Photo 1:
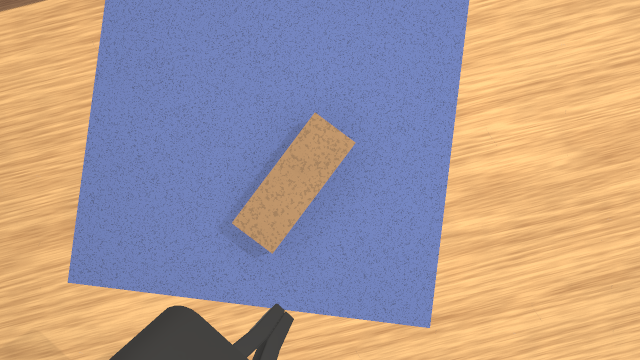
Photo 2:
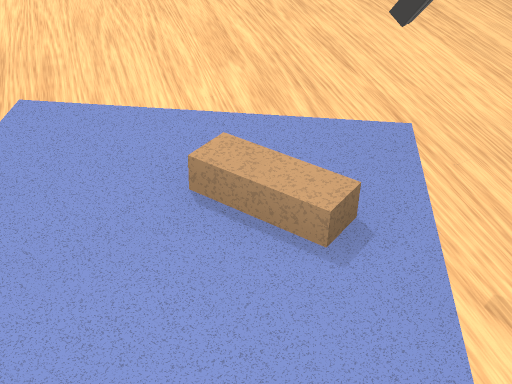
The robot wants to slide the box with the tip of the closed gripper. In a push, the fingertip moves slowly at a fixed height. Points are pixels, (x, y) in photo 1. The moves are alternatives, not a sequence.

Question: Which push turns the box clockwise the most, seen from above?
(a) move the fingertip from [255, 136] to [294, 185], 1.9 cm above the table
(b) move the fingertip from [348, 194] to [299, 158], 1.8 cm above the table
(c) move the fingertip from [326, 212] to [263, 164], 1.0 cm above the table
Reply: (c)

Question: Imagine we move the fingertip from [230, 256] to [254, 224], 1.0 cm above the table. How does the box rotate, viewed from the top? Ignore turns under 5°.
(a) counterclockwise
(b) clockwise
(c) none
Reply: c

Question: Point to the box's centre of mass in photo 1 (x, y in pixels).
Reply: [294, 182]

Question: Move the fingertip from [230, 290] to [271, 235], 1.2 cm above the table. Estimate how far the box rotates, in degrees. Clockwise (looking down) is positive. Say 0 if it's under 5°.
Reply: 0

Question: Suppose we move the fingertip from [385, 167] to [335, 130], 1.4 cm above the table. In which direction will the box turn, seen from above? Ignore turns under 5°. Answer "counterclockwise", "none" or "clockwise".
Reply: counterclockwise

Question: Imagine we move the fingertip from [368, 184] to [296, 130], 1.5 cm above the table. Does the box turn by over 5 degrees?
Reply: Yes
